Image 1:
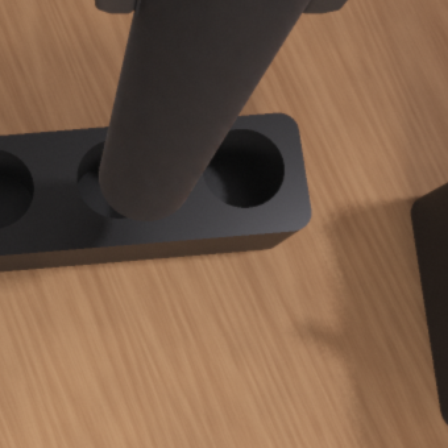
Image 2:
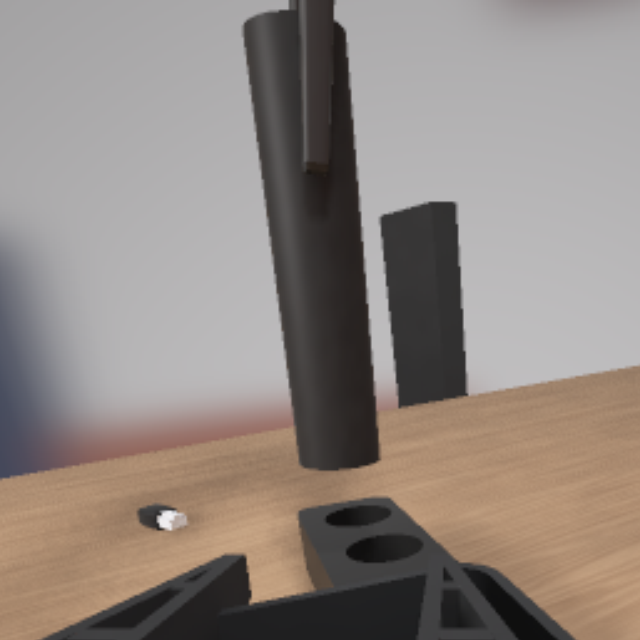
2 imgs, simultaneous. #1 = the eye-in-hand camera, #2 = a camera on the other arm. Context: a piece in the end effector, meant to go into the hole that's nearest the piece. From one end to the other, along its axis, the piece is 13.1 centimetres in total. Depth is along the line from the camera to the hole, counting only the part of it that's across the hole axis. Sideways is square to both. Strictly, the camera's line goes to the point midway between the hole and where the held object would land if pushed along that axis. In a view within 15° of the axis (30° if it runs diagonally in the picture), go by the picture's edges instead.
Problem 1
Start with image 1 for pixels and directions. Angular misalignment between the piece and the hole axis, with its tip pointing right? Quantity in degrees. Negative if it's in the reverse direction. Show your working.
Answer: Tip at [145, 177]
50 mm back along its center line: [174, 104]
If it were straight, that would be at [176, 111]
The difference has a component of 3.9 px left
At about 3.9 px/mm, that's 3.9 / 3.9 = 1.0 mm
Its rear end leans asin(1.0 / 50) = 1° that way, so its tip points right
So: +1
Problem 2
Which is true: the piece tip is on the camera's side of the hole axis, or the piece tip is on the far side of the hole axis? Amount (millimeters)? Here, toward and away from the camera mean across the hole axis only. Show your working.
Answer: Image 1: tip at [145, 177], hole at [118, 178]
Image 2: tip at [340, 460], hole at [384, 547]
Let g be the gap along the axis, d the offset away from image 1's camera, and s the offset to the right in image 1
s ≈ 8.8 mm
In image 1 it looks 3.2 mm out along the axis: 0.35 g + 0.94 d - 0.04 s = 3.2
In image 2 it looks 35.1 mm out along the axis: 0.94 g - 0.09 d - 0.34 s = 35.1
Solving: g = 39.5 mm, d = -10.9 mm
So: camera's side, 10.9 mm
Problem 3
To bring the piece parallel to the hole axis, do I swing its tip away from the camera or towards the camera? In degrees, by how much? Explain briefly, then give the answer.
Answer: Tip at [145, 177]
50 mm back along its center line: [174, 104]
If it were straight, that would be at [176, 111]
The difference has a component of 5.9 px away from the camera
At about 3.66 px/mm, that's 5.9 / 3.66 = 1.6 mm
Its rear end leans asin(1.6 / 50) = 2° that way, so its tip points towards the camera
So: away, 2 degrees
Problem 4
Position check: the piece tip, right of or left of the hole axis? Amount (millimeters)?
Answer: right, 8.8 mm
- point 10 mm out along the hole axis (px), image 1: [121, 169]
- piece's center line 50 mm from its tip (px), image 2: [325, 320]
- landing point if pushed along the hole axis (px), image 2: [354, 556]
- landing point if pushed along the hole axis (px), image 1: [129, 211]
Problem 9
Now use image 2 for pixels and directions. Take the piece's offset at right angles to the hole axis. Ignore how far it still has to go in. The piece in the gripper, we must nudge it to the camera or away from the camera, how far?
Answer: Away from the camera, 5.4 mm.
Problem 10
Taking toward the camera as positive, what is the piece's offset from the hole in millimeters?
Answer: 5.4 mm
